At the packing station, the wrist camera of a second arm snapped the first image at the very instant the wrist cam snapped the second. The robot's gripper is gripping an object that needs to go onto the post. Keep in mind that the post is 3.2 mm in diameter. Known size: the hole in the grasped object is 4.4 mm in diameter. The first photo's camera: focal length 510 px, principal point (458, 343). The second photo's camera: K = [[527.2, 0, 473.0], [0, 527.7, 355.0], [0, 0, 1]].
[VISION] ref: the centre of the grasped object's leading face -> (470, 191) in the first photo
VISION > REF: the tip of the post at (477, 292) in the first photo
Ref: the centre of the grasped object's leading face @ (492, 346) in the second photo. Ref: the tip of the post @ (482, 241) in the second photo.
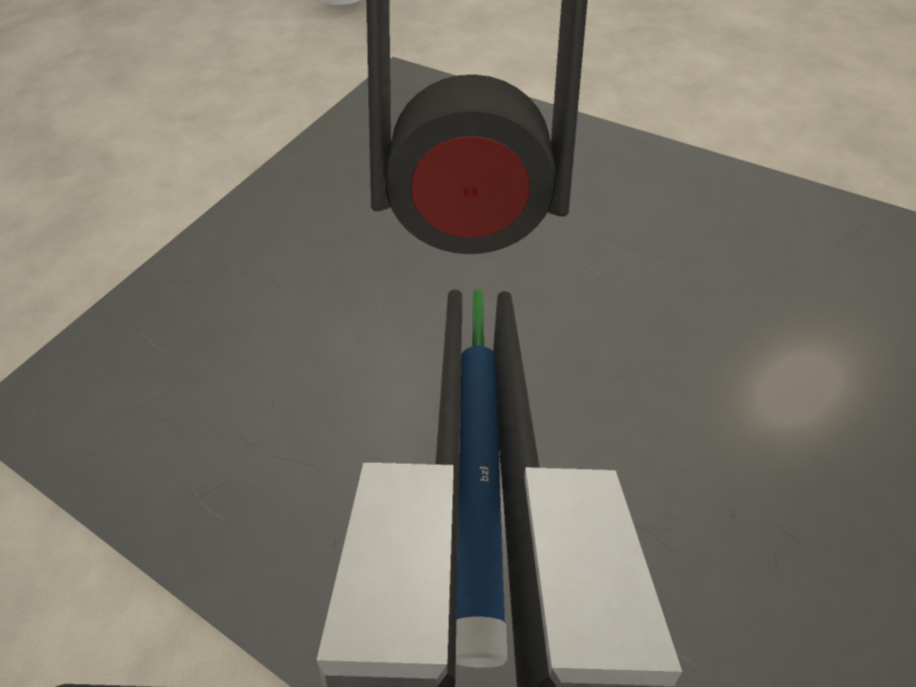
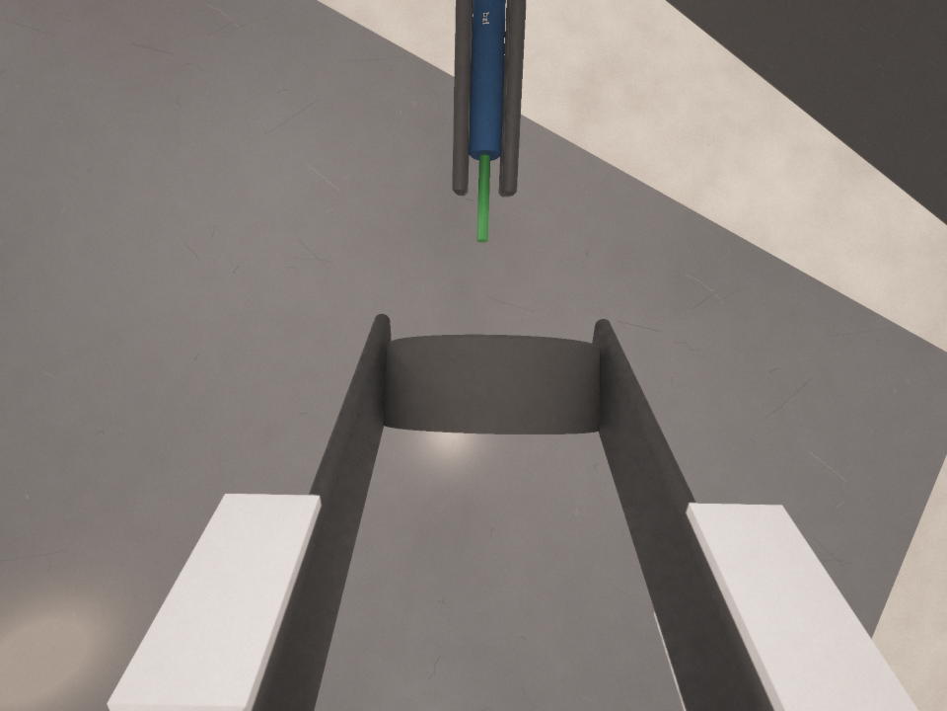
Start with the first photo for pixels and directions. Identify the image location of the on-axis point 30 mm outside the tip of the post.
(477, 232)

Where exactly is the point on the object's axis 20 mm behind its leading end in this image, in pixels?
(470, 156)

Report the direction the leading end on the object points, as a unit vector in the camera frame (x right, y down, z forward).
[-0.02, 0.79, -0.62]

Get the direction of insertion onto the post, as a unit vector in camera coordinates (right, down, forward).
[-0.02, 0.75, -0.66]

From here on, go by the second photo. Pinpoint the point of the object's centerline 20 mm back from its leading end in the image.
(490, 425)

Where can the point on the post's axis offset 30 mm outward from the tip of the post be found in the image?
(479, 347)

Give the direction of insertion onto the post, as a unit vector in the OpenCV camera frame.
[0.03, -1.00, 0.01]

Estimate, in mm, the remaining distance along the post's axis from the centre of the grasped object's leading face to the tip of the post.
30.2 mm

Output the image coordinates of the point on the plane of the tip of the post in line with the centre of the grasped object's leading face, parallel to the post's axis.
(495, 228)

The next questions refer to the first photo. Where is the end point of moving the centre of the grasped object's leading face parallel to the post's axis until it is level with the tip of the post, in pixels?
(469, 252)

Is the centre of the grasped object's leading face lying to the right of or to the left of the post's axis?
left

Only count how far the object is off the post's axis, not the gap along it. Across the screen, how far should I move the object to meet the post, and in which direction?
2.4 mm to the right

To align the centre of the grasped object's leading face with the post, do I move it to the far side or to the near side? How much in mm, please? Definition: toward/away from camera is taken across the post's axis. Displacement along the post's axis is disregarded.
far side, 15.2 mm

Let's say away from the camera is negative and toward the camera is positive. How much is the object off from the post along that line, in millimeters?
+15.2 mm

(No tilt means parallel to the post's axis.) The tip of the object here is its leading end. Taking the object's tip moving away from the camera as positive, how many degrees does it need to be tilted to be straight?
-4°

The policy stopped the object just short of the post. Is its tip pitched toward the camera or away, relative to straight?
Its tip is pitched away from the camera.

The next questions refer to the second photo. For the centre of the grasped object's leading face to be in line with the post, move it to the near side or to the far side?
far side

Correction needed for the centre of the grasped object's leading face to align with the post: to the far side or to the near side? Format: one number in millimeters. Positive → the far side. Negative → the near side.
14.9
